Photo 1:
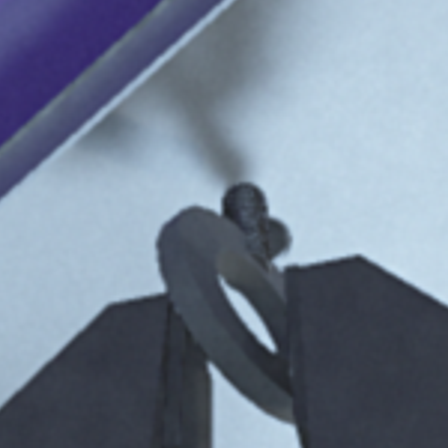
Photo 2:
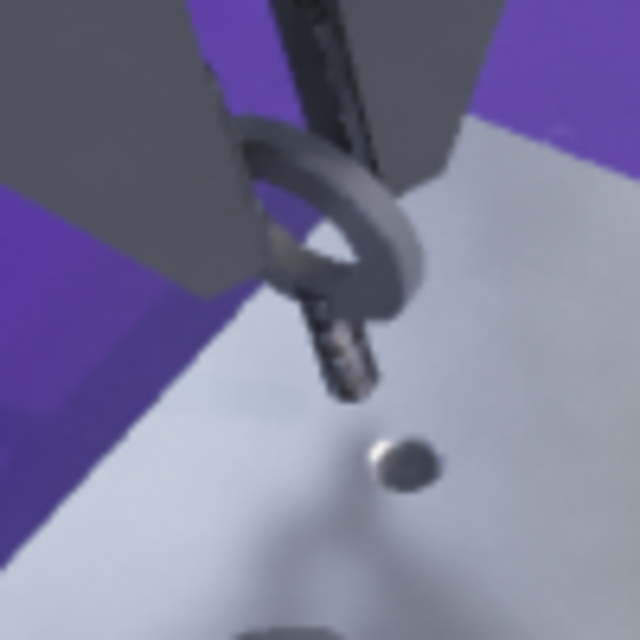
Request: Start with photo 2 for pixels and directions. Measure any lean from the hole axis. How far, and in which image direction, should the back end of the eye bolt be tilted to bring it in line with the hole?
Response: 8° to the right
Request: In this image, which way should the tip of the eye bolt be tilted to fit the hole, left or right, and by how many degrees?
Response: Left, 8 degrees
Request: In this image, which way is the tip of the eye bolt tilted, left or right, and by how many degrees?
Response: Right, 8 degrees
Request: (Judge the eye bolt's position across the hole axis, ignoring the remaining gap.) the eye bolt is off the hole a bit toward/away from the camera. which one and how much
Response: away, 5 mm
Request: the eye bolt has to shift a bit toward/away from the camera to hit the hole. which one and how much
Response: toward, 5 mm
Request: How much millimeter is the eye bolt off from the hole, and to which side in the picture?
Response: 3 mm to the left
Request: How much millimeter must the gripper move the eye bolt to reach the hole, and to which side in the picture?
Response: 3 mm to the right
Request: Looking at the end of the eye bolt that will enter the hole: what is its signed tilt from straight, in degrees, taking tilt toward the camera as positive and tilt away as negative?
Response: -3°
